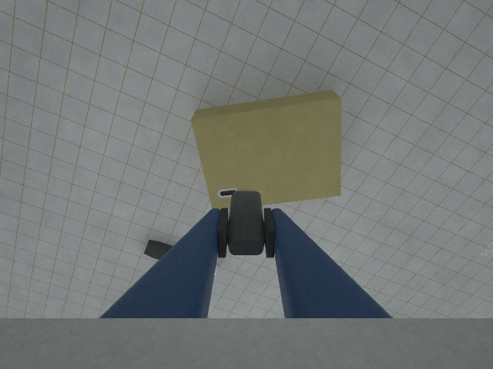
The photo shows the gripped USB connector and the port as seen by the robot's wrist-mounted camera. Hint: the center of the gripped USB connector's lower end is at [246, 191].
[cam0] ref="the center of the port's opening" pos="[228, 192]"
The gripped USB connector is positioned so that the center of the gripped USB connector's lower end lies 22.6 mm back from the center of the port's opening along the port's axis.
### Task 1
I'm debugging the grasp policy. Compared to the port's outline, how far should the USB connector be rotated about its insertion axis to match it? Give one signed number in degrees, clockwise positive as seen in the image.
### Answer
-8.4°

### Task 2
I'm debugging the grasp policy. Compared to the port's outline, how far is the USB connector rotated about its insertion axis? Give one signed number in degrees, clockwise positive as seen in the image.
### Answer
8.4°

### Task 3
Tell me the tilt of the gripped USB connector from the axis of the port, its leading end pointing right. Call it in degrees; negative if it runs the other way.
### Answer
0.8

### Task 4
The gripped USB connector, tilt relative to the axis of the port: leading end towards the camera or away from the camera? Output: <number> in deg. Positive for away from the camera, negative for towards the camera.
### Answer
10.7

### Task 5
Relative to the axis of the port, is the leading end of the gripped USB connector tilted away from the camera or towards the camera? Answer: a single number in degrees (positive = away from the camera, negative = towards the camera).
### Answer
10.7

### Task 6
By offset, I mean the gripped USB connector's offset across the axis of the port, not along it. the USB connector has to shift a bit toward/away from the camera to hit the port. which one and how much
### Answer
away, 15 mm

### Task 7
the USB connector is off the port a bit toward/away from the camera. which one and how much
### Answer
toward, 15 mm

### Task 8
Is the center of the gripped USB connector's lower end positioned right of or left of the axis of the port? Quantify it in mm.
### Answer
8 mm right

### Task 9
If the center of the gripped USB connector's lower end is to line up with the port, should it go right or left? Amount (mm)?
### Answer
8 mm left
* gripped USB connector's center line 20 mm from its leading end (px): [246, 209]
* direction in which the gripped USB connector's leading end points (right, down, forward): [0.00, -0.33, 0.94]
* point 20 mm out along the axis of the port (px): [226, 215]
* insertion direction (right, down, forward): [0.00, -0.50, 0.87]
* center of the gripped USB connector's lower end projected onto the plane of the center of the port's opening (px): [245, 168]
